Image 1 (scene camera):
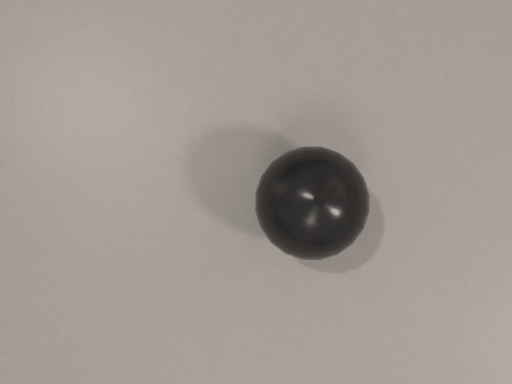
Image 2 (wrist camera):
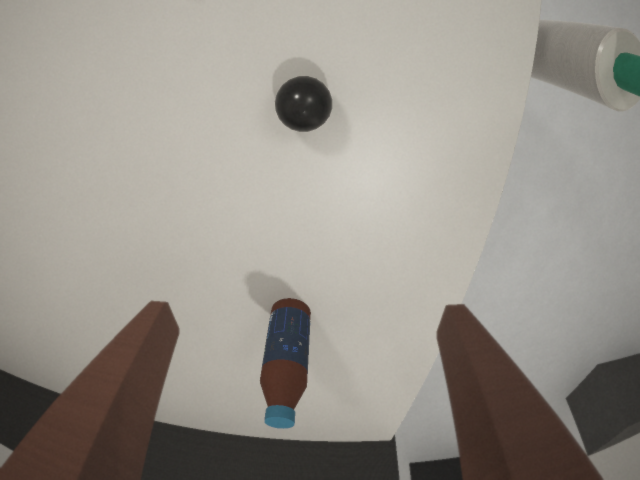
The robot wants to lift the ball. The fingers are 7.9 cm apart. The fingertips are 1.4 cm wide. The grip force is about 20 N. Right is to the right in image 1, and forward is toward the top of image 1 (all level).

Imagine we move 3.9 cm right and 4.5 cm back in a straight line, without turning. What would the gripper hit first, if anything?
Nothing
